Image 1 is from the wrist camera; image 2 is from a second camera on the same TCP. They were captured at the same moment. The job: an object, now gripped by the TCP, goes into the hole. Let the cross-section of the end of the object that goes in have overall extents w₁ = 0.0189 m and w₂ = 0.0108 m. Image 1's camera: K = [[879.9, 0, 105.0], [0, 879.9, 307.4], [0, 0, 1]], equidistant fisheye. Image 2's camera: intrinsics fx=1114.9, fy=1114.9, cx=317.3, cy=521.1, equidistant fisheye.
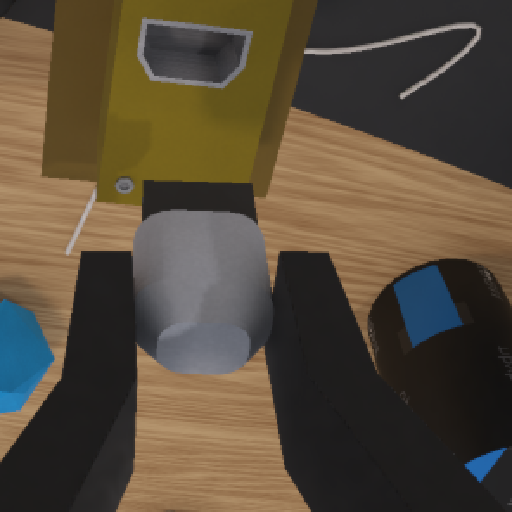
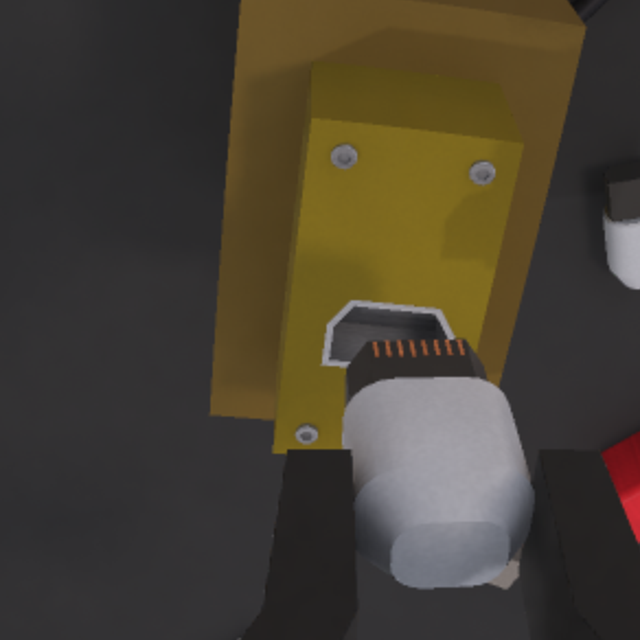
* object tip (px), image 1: (195, 206)
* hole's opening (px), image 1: (192, 54)
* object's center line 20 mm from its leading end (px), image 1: (199, 280)
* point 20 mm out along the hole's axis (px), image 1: (202, 105)
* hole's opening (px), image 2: (390, 338)
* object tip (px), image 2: (414, 371)
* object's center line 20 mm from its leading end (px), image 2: (433, 466)
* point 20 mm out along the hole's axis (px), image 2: (397, 410)
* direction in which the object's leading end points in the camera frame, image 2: [-0.05, -0.69, 0.72]
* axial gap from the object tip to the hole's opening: 30.3 mm
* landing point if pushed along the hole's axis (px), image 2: (400, 262)
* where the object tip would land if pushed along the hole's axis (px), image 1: (183, 118)

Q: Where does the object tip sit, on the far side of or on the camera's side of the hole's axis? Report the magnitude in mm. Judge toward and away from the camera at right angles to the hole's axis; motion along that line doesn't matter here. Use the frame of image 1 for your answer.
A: 14.1 mm to the far side

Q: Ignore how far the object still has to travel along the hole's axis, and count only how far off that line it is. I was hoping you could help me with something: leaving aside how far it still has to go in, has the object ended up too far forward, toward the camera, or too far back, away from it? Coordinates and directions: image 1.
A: back

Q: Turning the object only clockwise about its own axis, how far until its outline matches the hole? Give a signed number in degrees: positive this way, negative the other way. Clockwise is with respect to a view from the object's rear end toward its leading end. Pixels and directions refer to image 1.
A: 6

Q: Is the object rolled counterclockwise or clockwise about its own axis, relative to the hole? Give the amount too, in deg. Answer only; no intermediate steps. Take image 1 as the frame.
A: 6° counterclockwise

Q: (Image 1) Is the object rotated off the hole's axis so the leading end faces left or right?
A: right

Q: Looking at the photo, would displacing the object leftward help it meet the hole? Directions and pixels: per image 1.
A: No

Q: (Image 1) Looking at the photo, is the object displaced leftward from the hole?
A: Yes

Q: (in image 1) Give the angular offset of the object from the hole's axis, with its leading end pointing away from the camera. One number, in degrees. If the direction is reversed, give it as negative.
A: 1

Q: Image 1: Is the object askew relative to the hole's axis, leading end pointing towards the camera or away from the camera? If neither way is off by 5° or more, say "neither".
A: neither
